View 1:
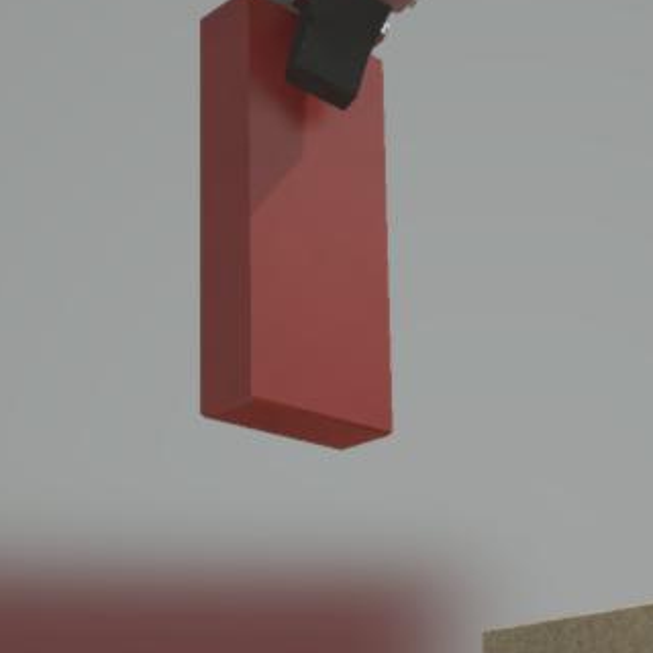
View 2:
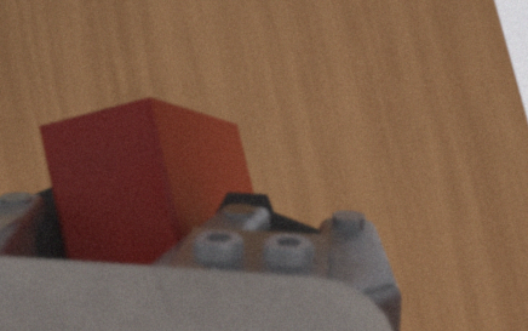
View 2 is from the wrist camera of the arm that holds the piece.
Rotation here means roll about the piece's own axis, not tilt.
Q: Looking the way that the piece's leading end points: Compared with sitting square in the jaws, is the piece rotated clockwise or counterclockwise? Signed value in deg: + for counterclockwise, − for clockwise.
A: 17
